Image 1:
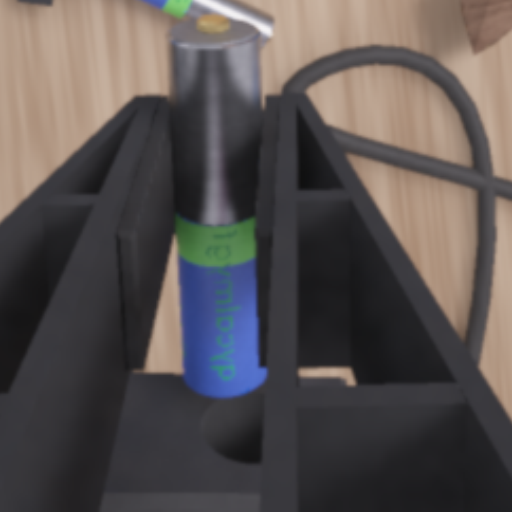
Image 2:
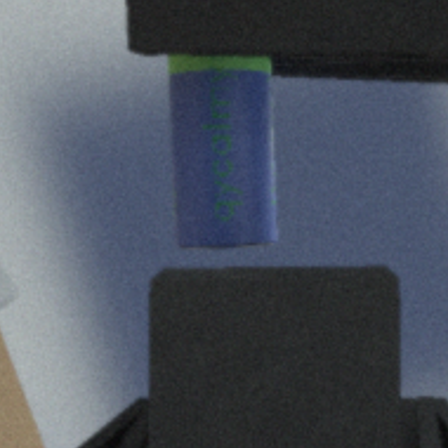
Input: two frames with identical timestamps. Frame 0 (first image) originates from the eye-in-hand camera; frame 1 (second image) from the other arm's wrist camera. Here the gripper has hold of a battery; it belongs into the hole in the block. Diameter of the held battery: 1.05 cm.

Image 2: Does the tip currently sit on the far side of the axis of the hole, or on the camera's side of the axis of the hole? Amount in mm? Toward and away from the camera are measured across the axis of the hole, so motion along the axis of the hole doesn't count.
camera's side, 2.8 mm
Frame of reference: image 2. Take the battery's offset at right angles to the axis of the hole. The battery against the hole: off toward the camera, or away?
toward the camera
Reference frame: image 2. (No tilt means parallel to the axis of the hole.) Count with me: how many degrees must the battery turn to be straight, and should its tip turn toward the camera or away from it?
7 degrees, toward the camera.
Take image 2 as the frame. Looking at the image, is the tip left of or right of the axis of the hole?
left
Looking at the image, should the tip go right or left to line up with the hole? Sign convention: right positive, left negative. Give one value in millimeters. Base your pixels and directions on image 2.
6.0
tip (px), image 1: (226, 371)
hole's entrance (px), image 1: (252, 426)
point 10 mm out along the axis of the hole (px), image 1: (260, 354)
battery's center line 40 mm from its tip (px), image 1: (214, 63)
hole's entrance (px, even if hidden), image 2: (283, 278)
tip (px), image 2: (226, 246)
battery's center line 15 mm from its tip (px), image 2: (220, 101)
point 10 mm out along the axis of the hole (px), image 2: (283, 184)
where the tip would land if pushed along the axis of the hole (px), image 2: (226, 277)
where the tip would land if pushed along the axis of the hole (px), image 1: (223, 393)
